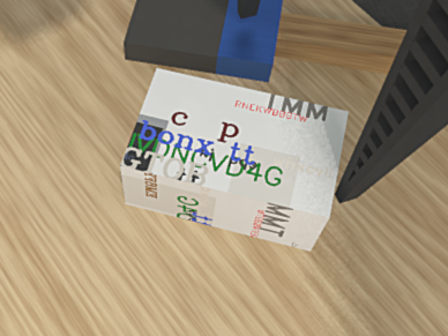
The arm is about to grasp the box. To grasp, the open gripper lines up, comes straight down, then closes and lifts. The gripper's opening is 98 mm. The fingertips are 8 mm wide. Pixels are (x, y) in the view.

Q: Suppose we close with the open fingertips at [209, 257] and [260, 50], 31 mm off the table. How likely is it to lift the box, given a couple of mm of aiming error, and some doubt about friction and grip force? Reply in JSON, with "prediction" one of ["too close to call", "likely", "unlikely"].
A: {"prediction": "too close to call"}
